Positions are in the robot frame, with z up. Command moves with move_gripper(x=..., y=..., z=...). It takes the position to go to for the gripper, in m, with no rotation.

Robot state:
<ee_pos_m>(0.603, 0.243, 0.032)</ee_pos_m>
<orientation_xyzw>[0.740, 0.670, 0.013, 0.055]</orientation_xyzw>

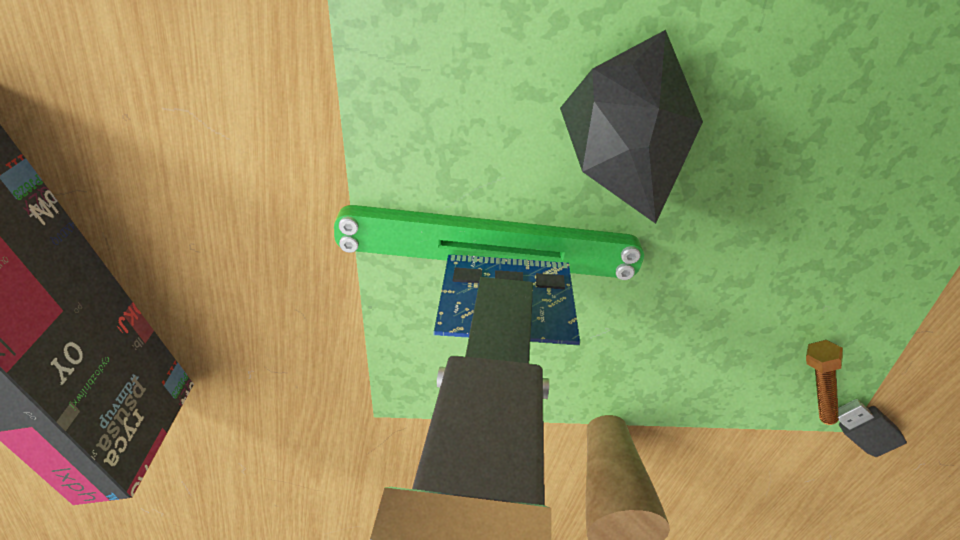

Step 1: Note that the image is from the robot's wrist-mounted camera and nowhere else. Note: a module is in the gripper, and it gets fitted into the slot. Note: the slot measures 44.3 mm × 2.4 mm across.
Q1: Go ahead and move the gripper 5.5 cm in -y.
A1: move_gripper(x=0.603, y=0.188, z=0.032)

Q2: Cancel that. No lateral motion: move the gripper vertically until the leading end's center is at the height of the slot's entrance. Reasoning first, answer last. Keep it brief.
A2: Now at (0.603, 0.243, 0.032)
Move by (0.000, 0.000, -0.003)
x: 0.603 + 0.000 = 0.603
y: 0.243 + 0.000 = 0.243
z: 0.032 - 0.003 = 0.029
Final answer: move_gripper(x=0.603, y=0.243, z=0.029)
